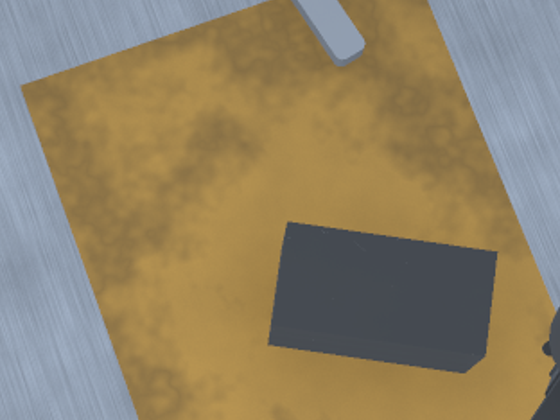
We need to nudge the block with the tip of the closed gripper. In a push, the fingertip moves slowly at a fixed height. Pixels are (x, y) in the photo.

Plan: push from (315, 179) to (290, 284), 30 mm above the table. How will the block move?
It slides, and turns counterclockwise by about 30° (seen from above).
